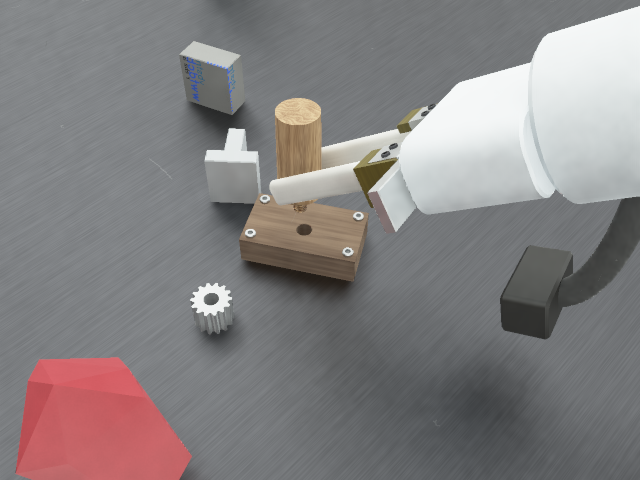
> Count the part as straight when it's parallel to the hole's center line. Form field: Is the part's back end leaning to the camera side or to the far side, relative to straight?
The back end leans 3° to the far side.

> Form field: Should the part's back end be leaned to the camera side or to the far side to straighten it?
The back end should be leaned 3° to the camera side.

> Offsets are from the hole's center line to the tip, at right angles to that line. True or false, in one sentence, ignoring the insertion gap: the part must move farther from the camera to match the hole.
True, it must move farther from the camera.

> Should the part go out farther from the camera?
Yes

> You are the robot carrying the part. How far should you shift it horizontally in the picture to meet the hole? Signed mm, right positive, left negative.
+2.1 mm
